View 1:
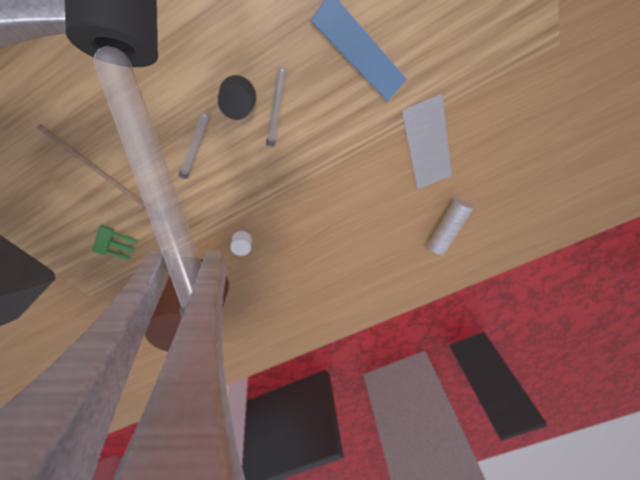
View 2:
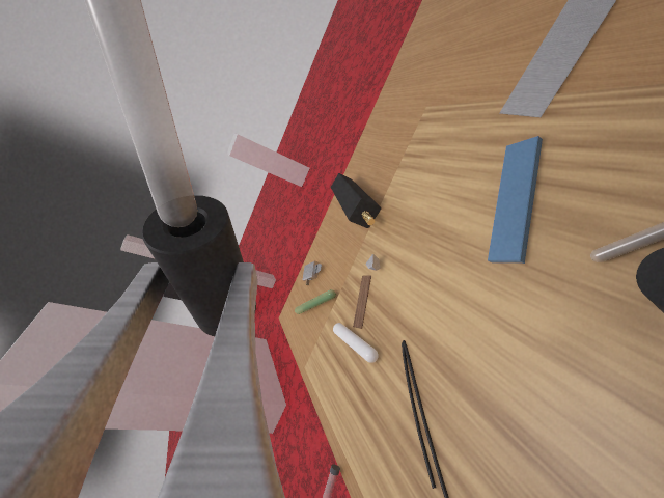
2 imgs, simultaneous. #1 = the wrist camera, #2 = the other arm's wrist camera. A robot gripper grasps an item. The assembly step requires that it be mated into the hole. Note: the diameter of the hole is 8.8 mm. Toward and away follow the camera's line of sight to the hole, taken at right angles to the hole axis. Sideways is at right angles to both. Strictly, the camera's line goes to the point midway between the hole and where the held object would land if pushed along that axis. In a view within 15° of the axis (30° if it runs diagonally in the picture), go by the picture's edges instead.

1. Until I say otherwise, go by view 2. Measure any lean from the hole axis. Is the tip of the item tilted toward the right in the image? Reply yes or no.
no
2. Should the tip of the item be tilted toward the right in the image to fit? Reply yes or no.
yes
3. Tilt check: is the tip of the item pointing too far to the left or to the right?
left
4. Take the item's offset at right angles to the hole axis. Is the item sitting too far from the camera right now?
No
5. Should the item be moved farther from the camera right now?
Yes
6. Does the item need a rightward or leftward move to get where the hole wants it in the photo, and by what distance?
Rightward, 0.9 mm
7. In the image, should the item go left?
No
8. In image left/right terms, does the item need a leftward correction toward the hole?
No
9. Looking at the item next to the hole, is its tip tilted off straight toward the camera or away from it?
Its tip is tilted off toward the camera.
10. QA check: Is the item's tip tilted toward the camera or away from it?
The tip is tilted 16.3° toward the camera.
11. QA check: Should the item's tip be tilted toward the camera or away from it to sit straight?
The tip should be tilted 16.3° away from the camera.
